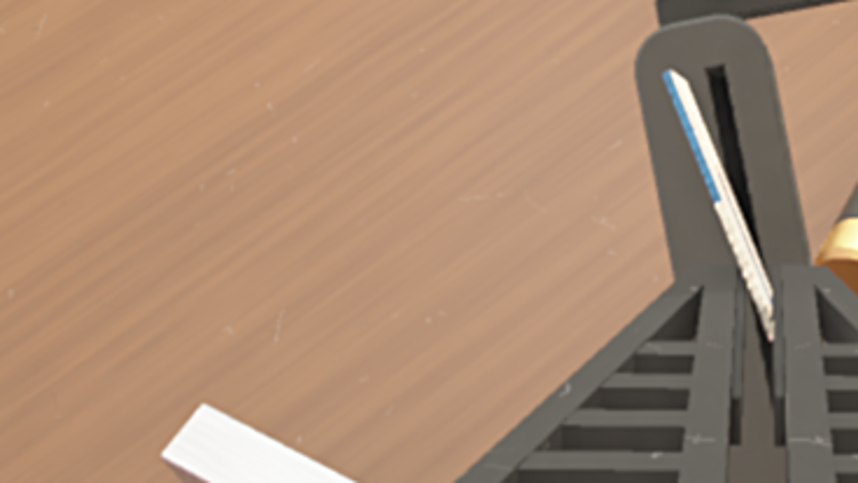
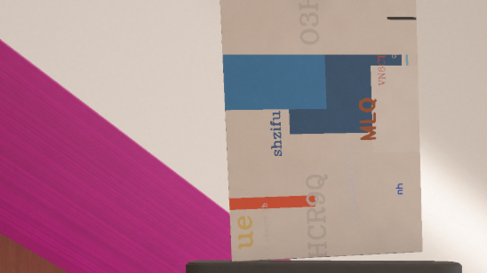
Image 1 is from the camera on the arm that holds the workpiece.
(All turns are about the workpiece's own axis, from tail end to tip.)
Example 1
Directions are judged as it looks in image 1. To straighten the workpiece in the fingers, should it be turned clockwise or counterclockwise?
Clockwise

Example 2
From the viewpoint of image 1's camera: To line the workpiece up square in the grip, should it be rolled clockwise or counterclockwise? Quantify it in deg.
22.7° clockwise
